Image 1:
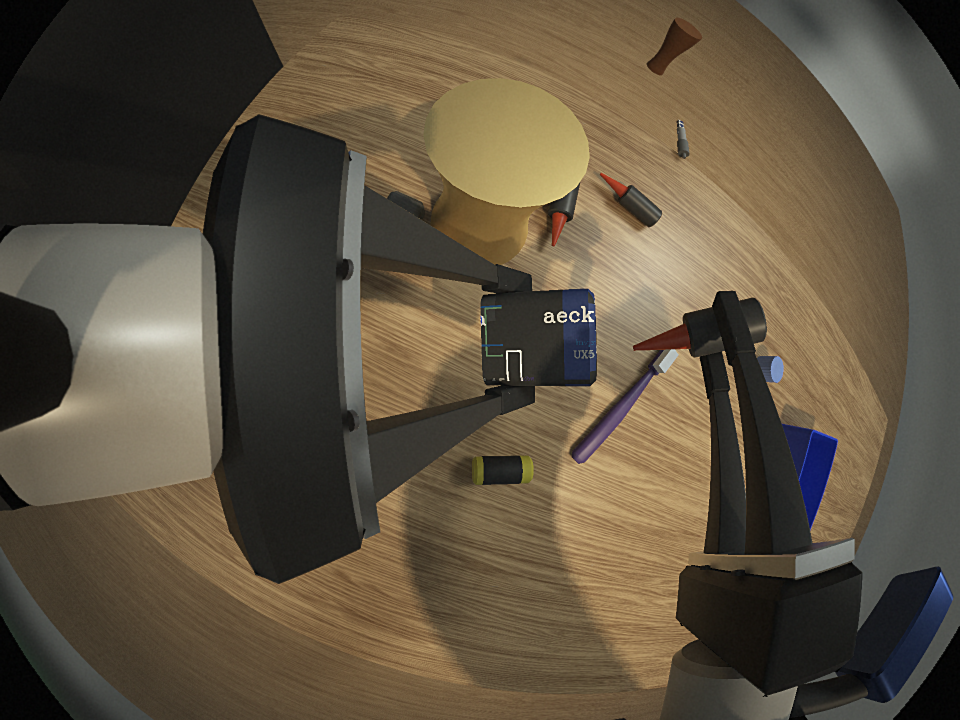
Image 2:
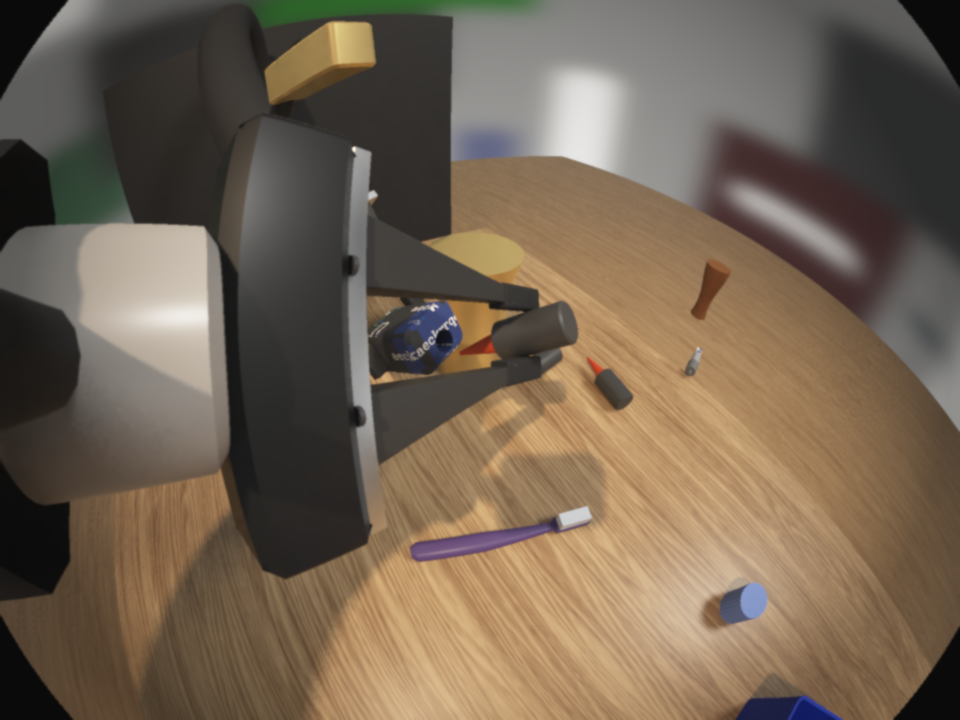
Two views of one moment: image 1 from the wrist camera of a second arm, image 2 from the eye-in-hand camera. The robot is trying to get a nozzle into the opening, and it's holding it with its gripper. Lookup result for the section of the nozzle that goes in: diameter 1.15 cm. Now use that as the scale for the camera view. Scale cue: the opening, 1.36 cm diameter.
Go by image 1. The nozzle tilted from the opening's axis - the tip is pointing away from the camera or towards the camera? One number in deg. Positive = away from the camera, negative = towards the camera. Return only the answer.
8

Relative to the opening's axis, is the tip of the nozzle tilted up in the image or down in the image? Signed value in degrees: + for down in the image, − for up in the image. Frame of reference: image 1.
12

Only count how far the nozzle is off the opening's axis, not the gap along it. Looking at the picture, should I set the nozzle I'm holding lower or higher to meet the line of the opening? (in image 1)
higher

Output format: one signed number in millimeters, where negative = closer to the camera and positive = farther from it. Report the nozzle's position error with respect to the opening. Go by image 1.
3.0

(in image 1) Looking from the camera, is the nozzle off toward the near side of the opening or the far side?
Far side
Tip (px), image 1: [633, 348]
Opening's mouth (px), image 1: [596, 331]
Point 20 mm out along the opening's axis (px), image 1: [640, 330]
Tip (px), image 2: [460, 353]
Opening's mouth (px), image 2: [444, 340]
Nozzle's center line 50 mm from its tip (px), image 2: [546, 328]
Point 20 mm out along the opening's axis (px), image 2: [470, 339]
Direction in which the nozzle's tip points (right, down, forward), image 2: [-0.80, 0.22, 0.56]
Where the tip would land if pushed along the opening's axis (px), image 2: [438, 353]
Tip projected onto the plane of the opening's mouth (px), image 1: [596, 348]

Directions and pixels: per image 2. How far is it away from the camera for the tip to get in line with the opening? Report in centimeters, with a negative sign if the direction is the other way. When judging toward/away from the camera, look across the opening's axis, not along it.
0.45
